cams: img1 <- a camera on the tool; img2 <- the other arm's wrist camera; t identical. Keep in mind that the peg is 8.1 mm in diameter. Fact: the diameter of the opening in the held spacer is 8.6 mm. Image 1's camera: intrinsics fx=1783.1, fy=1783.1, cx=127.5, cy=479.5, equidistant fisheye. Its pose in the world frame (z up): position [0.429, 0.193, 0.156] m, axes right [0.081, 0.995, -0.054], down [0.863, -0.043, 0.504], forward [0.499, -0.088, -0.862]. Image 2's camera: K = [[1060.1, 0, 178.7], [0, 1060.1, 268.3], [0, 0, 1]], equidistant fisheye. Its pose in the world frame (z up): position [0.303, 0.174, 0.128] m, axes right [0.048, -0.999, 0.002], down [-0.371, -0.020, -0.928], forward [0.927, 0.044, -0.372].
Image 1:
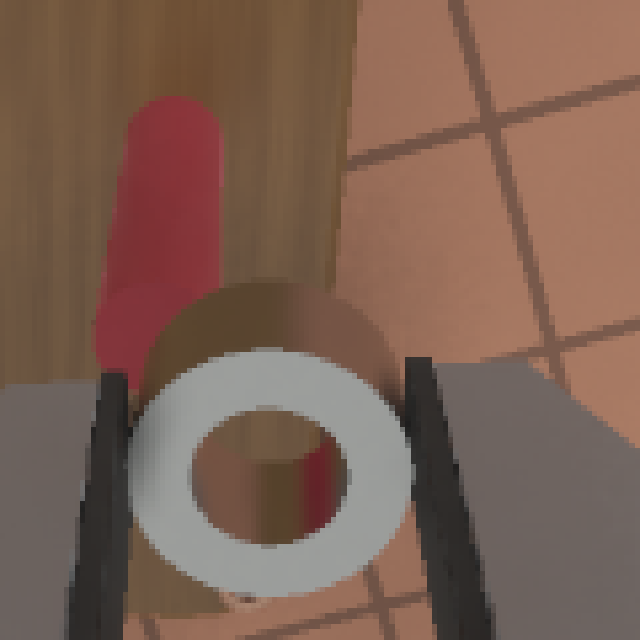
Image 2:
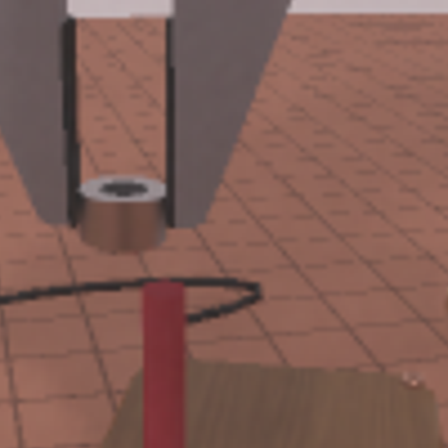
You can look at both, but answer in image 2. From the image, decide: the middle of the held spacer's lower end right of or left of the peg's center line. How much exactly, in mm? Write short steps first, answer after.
Leading end at (123, 238), peg at (164, 289)
Gap along the axis ≈ 9.9 mm
Pushed straight on, it lands at (124, 289)
Its miss has a component of 40.0 px left
Scale that way ≈ 5.54 px/mm
Offset = 40.0 / 5.54 = 7.2 mm
=> Left, 7.2 mm
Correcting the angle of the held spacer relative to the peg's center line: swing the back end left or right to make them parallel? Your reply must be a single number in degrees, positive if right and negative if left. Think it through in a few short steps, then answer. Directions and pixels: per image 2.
Leading end at (123, 238)
10 mm back along its center line: (123, 183)
If it were straight, that would be at (122, 184)
The difference has a component of 1.6 px right
At about 5.75 px/mm, that's 1.6 / 5.75 = 0.3 mm
Its back end leans asin(0.3 / 10) = 2° that way, so its leading end points left
=> -2
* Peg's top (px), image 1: (156, 339)
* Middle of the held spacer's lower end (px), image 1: (270, 399)
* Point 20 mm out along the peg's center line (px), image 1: (140, 500)
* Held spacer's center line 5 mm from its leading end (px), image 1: (269, 441)
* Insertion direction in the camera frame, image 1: [0.05, -0.50, 0.86]
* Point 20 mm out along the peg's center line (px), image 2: (163, 183)
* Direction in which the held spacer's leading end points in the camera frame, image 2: [-0.03, 0.93, 0.37]
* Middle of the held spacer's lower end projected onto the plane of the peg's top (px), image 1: (268, 326)
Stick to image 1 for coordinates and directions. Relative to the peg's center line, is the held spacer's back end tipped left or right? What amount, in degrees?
Left, 2 degrees
